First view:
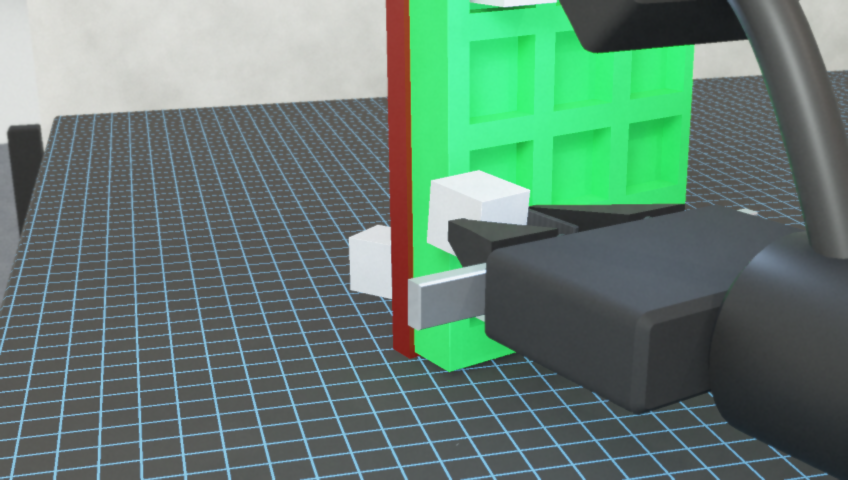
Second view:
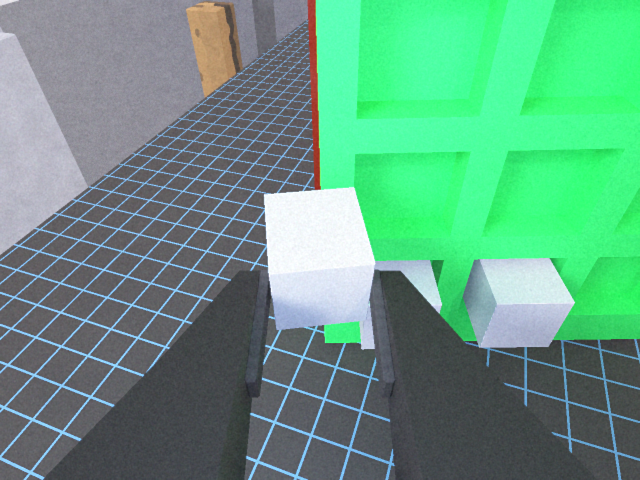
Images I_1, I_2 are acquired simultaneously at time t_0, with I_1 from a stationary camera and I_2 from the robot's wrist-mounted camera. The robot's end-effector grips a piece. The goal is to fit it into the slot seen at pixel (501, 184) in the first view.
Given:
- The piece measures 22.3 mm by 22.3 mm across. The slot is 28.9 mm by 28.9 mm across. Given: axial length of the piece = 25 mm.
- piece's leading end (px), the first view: (452, 205)
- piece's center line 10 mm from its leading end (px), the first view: (472, 214)
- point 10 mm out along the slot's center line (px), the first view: (518, 190)
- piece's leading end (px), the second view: (309, 222)
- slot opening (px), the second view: (406, 199)
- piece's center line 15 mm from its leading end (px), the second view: (316, 265)
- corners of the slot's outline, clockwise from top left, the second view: (355, 153), (470, 151), (449, 237), (351, 239)
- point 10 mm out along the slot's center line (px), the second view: (412, 222)
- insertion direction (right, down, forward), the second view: [0.00, -0.67, 0.74]
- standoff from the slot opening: 7 mm
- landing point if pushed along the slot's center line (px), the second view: (310, 207)
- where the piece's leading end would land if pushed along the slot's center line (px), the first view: (442, 201)

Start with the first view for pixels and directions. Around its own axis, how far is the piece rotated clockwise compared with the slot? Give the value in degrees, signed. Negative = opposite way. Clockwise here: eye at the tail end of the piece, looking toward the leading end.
1

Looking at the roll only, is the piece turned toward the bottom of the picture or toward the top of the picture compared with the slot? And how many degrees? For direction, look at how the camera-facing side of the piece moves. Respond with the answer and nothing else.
1° up

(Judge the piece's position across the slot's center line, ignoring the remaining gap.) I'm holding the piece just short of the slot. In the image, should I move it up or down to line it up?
up

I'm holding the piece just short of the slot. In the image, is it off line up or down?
down

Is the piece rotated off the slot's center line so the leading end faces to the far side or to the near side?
near side

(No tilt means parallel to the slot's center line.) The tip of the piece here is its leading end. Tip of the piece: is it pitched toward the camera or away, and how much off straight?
Toward, 9°

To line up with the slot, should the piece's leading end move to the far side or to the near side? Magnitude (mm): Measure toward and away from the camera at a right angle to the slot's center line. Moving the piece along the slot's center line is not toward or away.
23 mm to the far side

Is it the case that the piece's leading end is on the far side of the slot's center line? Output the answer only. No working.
no
